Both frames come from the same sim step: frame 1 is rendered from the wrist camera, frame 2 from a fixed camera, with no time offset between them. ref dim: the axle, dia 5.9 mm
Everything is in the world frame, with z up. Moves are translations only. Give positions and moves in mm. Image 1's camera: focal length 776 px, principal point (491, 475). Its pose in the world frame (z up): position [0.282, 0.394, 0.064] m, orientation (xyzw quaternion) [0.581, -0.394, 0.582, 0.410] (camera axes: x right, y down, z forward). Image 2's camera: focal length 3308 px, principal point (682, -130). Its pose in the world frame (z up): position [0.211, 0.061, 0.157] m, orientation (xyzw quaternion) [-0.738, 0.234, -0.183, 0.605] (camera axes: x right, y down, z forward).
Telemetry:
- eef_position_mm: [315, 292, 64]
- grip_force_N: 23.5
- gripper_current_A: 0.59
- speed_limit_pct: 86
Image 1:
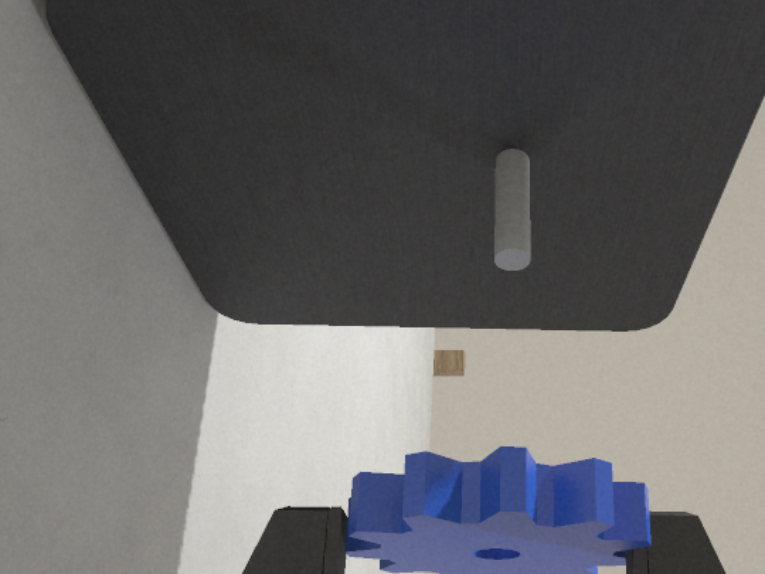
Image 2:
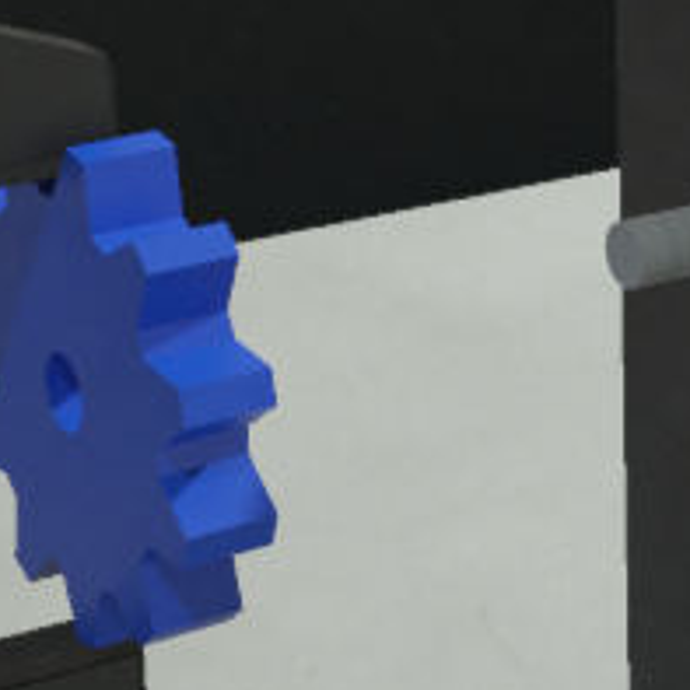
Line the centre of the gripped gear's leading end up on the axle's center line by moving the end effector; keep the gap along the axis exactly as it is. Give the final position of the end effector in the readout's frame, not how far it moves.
[315, 288, 66]
